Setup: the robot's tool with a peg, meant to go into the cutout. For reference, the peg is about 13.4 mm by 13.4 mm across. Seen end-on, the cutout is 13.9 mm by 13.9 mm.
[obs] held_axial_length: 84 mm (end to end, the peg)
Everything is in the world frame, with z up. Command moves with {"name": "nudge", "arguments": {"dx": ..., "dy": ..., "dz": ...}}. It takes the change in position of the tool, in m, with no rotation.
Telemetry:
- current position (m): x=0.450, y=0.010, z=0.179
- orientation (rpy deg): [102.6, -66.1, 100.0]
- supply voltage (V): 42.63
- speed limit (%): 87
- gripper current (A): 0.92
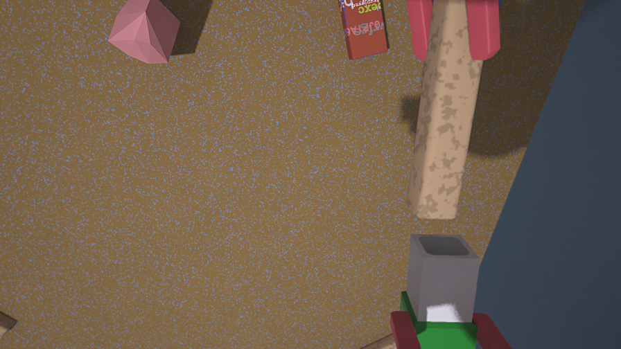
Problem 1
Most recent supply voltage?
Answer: 42.63 V
